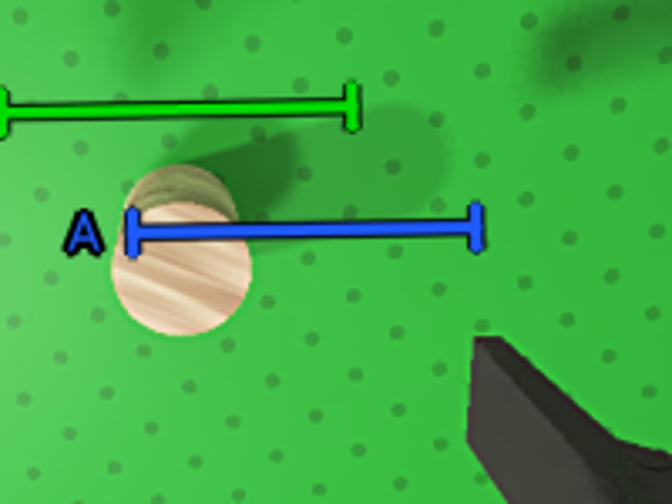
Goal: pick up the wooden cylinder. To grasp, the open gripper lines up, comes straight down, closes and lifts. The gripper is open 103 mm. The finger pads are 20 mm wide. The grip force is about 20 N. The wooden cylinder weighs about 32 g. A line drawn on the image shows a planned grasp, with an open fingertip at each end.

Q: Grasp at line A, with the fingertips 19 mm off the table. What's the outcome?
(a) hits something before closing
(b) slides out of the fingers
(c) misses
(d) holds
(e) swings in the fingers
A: a
